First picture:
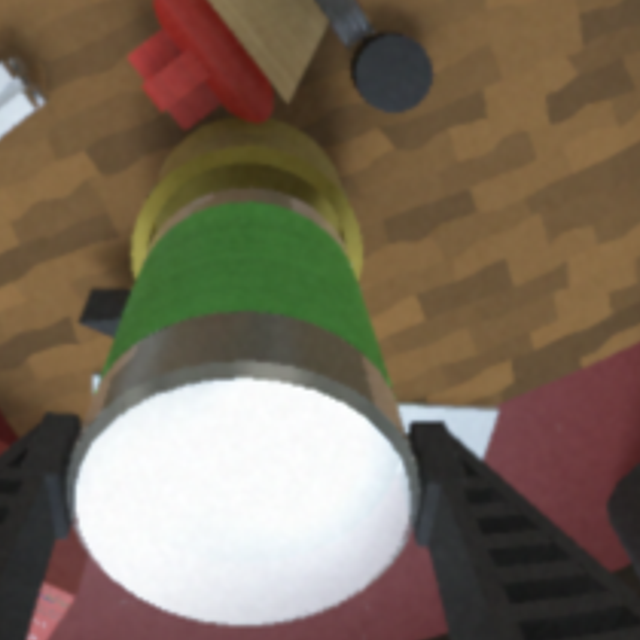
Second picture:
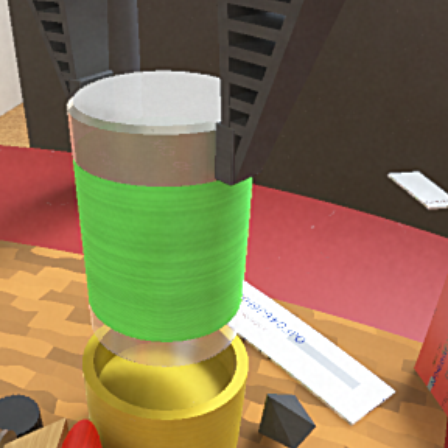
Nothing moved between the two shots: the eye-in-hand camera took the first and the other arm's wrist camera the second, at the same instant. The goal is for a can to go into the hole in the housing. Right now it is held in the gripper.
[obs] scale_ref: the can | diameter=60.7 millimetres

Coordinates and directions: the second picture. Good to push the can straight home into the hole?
Yes. It's lined up and straight, so push it straight in.
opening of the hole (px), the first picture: (246, 260)
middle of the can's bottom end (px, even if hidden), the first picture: (247, 288)
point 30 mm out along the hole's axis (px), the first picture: (246, 301)
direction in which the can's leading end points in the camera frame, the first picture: [0.01, -0.31, 0.95]
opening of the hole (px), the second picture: (165, 357)
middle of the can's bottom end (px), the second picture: (165, 319)
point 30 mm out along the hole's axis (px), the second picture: (165, 303)
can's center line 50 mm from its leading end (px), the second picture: (164, 214)
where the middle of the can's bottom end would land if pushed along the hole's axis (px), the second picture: (165, 356)
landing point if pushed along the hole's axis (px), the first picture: (247, 261)
